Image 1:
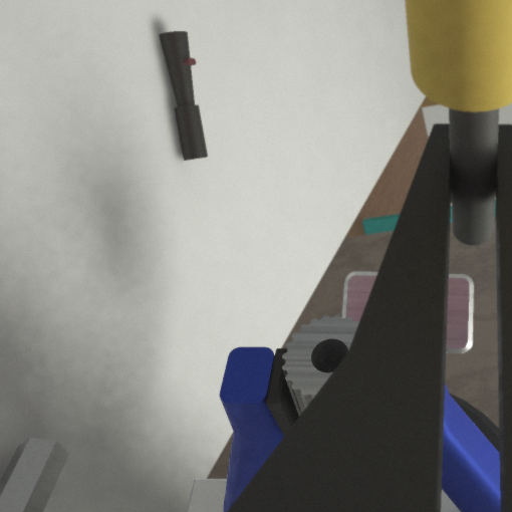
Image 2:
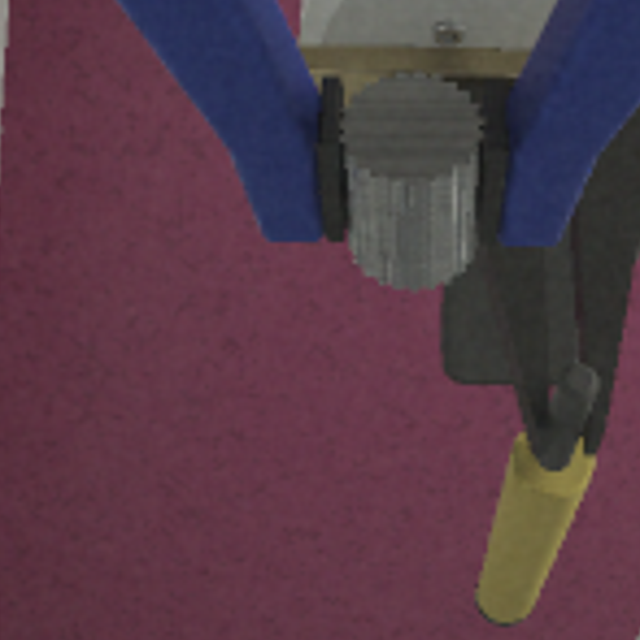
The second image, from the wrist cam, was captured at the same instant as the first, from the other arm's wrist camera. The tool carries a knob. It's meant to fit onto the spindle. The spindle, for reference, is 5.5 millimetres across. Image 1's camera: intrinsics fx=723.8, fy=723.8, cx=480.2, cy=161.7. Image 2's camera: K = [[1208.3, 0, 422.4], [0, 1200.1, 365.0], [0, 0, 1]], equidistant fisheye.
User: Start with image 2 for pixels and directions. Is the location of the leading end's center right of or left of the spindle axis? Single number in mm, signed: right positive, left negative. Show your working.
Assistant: Leading end at (413, 236), spindle at (579, 379)
Gap along the axis ≈ 25.9 mm
Pushed straight on, it lands at (411, 338)
Its miss has a component of 173.1 px left
Scale that way ≈ 7.66 px/mm
Offset = 173.1 / 7.66 = 22.6 mm
=> -22.6
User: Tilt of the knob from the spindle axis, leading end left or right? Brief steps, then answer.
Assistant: Leading end at (413, 236)
10 mm back along its center line: (412, 184)
If it were straight, that would be at (414, 188)
The difference has a component of 2.9 px left
At about 9.47 px/mm, that's 2.9 / 9.47 = 0.3 mm
Its tail end leans asin(0.3 / 10) = 2° that way, so its leading end points right
=> right
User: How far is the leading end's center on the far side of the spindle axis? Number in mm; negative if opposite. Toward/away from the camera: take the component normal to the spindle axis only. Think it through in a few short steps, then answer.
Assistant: Leading end at (413, 236), spindle at (579, 379)
Gap along the axis ≈ 25.9 mm
Pushed straight on, it lands at (411, 338)
Its miss has a component of 12.4 px away from the camera
Scale that way ≈ 6.86 px/mm
Offset = 12.4 / 6.86 = 1.8 mm
=> 1.8
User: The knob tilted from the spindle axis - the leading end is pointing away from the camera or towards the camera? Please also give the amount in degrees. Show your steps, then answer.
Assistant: If it were straight, the knob would be seen about 31° from end-on
It's seen about 34° from end-on
Its tail end leans 34 - 31 = 3° away from the camera, so its leading end points towards the camera
=> towards, 3 degrees
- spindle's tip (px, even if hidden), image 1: (472, 232)
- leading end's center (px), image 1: (330, 355)
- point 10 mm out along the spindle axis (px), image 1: (472, 272)
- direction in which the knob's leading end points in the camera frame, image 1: [0.04, -0.68, -0.74]
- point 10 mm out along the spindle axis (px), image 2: (590, 345)
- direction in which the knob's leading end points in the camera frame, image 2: [0.00, 0.46, 0.89]
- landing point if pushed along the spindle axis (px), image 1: (300, 267)
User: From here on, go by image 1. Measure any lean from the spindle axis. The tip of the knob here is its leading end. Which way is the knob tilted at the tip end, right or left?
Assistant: Right
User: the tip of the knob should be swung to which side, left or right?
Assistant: left
